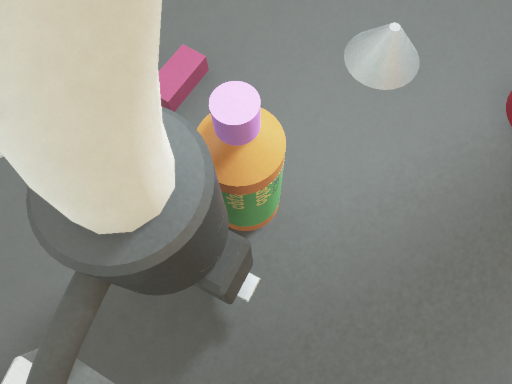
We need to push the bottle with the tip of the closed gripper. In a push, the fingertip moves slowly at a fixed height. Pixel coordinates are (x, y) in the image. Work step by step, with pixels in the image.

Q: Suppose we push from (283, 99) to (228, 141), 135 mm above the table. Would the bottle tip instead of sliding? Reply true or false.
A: Center of mass: (242, 170)
The push is 135 mm up, and the edge of the base is 30 mm past the center of mass.
Tipping takes table friction over about 0.2, and most tables have more.
Answer: true
